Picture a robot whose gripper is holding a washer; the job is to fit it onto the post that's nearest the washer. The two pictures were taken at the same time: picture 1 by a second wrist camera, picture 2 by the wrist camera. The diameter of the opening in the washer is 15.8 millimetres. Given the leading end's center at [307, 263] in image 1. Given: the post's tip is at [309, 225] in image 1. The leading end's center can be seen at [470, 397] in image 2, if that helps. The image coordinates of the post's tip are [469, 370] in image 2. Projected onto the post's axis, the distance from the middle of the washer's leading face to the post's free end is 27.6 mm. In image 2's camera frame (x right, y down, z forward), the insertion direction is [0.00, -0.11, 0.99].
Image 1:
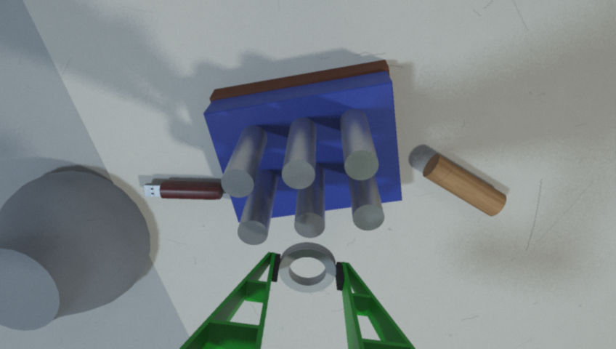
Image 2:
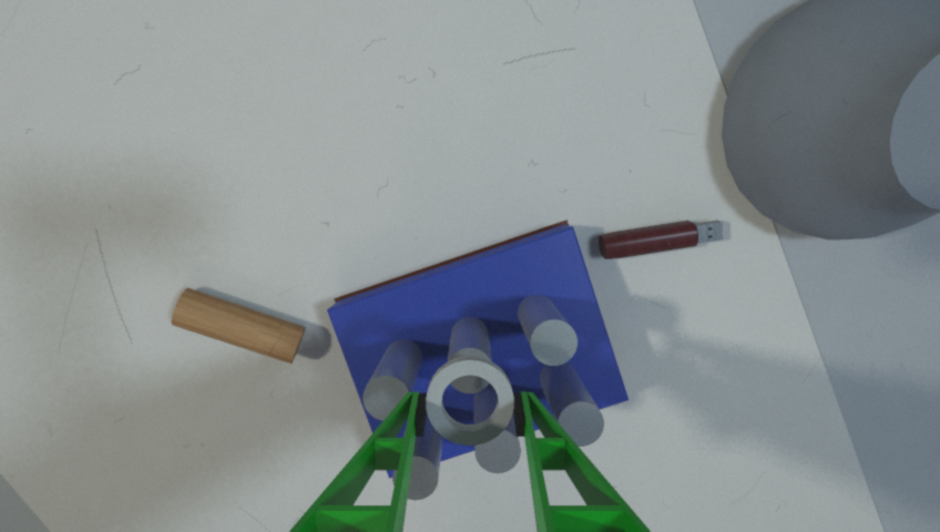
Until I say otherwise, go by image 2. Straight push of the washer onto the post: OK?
Yes. It's lined up and straight, so guide it straight on.
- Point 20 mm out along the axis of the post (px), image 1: [308, 252]
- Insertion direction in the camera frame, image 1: [0.03, -0.48, 0.87]
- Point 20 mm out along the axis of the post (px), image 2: [469, 389]
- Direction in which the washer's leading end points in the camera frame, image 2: [0.00, -0.11, 0.99]
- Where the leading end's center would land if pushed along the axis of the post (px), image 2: [470, 370]
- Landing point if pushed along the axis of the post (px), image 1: [309, 225]
